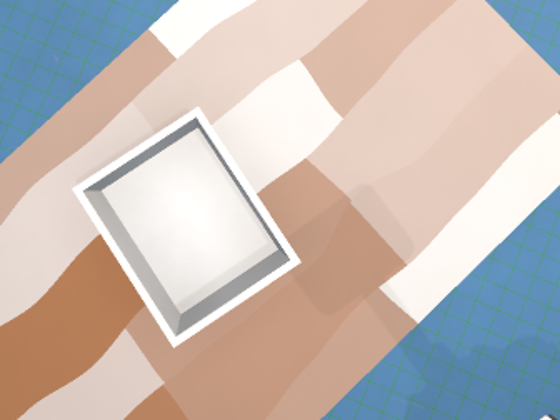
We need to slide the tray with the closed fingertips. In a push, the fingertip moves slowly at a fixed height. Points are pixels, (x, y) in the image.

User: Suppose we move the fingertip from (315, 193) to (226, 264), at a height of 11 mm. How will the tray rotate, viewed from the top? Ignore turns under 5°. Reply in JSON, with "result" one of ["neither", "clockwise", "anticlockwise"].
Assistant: {"result": "clockwise"}

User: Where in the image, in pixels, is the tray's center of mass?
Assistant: (188, 221)
